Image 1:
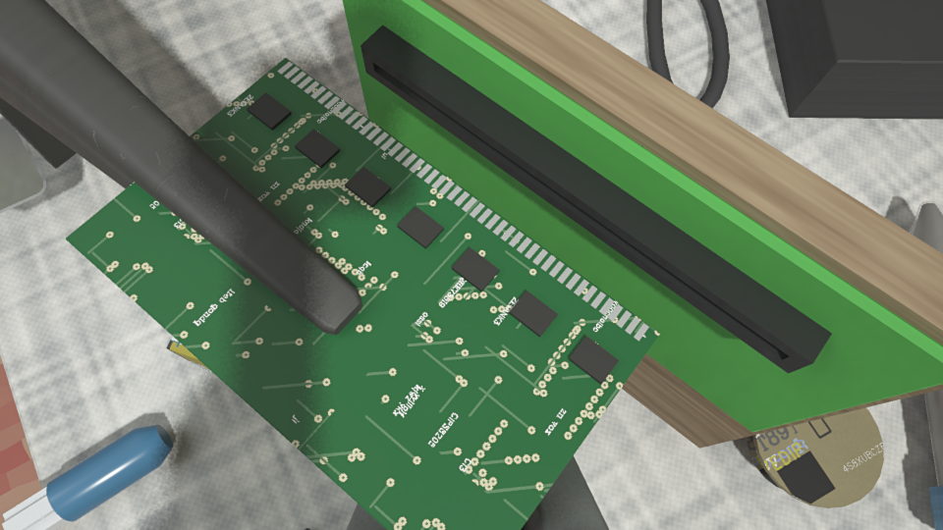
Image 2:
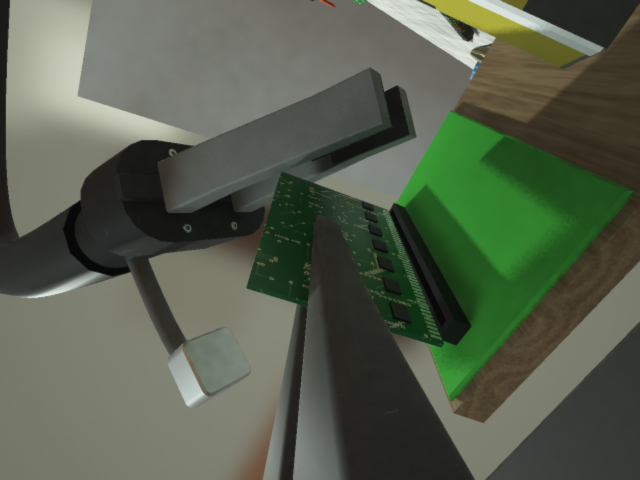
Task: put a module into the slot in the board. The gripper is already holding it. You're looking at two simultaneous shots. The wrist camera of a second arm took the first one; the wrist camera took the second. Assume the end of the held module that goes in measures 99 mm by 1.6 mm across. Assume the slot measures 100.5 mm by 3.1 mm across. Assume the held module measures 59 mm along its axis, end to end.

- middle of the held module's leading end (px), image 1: (458, 186)
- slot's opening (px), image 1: (562, 200)
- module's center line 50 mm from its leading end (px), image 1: (285, 368)
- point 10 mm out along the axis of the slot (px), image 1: (531, 236)
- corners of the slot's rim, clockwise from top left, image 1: (376, 65), (783, 352), (775, 356), (378, 74)
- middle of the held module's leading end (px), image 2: (407, 259)
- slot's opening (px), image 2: (410, 252)
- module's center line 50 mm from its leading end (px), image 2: (290, 219)
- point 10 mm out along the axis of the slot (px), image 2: (391, 244)
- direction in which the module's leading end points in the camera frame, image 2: [0.93, 0.31, 0.17]
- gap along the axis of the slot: 9.0 mm
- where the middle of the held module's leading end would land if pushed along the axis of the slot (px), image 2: (426, 267)
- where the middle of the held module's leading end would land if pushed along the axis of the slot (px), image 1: (485, 157)

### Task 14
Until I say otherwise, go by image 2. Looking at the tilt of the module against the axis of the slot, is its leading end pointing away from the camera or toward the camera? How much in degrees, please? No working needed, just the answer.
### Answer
toward, 2 degrees

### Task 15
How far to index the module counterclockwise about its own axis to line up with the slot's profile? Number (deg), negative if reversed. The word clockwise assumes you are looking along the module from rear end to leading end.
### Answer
1

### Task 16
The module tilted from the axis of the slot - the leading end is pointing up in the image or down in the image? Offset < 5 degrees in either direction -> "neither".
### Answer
neither

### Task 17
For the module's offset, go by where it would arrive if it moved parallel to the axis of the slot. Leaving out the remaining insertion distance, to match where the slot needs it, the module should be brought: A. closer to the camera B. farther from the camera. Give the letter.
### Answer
B

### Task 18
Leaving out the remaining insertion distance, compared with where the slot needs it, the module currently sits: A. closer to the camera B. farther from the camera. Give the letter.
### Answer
A

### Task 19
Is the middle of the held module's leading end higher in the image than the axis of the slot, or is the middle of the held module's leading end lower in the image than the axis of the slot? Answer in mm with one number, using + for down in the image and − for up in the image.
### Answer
3.1

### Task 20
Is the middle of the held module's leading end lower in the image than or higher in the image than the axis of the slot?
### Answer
lower

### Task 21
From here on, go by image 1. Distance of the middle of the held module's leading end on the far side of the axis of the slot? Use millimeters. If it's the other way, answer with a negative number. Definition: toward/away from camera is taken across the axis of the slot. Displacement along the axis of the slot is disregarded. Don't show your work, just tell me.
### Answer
8.7

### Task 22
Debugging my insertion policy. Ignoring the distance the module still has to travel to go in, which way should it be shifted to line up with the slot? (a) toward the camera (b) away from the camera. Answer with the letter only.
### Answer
a
